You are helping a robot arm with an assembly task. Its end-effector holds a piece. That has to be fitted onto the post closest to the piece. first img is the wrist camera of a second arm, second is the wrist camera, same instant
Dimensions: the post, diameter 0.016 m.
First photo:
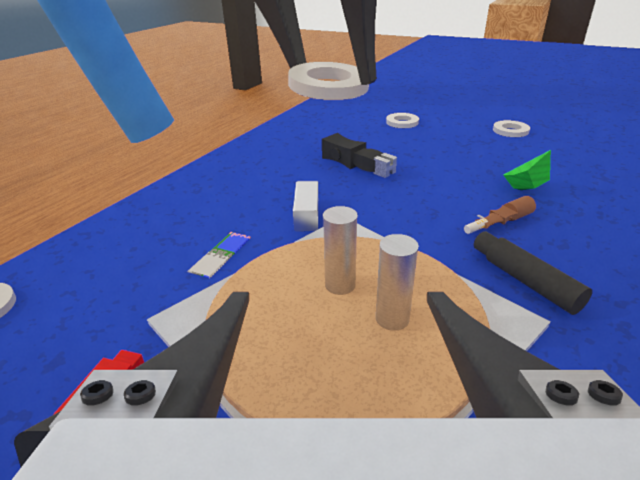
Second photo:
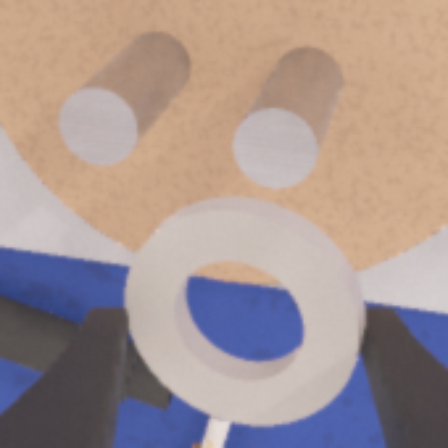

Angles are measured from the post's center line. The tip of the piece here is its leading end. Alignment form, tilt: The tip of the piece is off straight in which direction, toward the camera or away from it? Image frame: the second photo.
The tip is off straight by 2° toward the camera.
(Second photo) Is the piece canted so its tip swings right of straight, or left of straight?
Right
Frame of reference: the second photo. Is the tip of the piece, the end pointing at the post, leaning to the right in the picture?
Yes
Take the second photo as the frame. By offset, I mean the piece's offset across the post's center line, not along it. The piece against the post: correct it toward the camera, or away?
away
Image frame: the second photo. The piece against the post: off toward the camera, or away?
toward the camera
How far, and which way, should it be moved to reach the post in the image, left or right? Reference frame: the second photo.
6 mm left
